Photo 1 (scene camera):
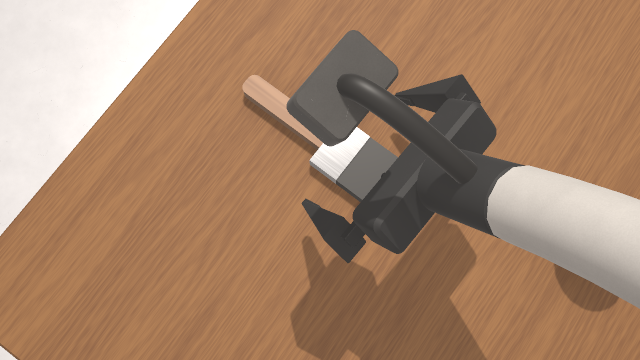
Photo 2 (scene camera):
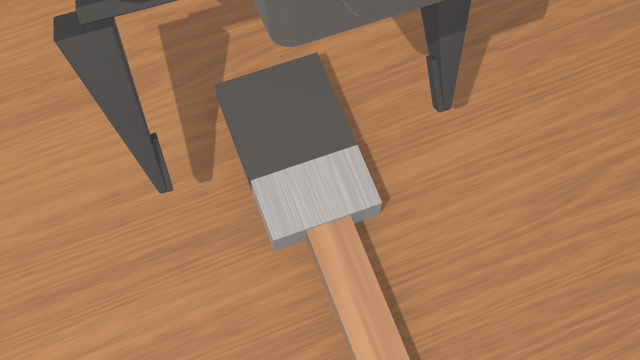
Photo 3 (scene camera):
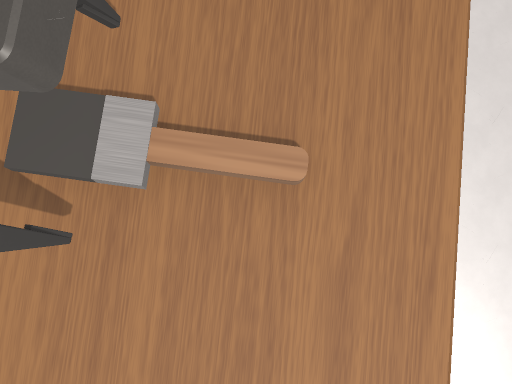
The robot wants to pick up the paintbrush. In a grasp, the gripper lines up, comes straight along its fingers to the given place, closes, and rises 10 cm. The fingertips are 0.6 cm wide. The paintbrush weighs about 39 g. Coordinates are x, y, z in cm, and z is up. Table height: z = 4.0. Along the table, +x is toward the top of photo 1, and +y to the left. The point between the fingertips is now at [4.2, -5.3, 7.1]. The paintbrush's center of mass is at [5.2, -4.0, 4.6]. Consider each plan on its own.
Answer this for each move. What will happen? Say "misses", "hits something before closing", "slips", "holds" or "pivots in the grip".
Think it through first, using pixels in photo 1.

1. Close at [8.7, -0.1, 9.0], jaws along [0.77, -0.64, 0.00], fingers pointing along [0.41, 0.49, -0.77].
Open fingertips: [234, 135] and [324, 36]
Their height above the table: 5.0 cm
Way in: clear.
Between the pads: nothing. They close 4.7 cm short of it.
Answer: misses

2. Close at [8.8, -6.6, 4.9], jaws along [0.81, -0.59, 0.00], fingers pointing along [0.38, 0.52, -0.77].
Open fingertips: [328, 152] and [401, 55]
Their height above the table: 0.9 cm
Way in: a finger hits the paintbrush at [333, 156].
Answer: hits something before closing

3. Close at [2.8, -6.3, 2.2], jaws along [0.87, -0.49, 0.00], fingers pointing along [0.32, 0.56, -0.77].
Open fingertips: [331, 237] and [391, 132]
Their height above the table: -1.8 cm
Way in: a finger hits the table at [413, 135].
Answer: hits something before closing

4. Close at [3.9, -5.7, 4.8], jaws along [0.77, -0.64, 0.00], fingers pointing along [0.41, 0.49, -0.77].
Open fingertips: [313, 211] and [395, 114]
Their height above the table: 0.8 cm
Way in: clear.
The fingers overlap it by 0.8 cm from their tips.
Width at the pads: 4.4 cm
Once gripped, the pads press on it head-on.
Weight: about 39 g
Center of mass: [333, 146]
The pads can hold that.
Answer: holds

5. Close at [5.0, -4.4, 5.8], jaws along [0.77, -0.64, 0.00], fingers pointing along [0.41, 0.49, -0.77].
Open fingertips: [296, 194] and [380, 98]
Their height above the table: 1.8 cm
Way in: clear.
Between the pads: nothing. They close 0.3 cm short of it.
Answer: misses
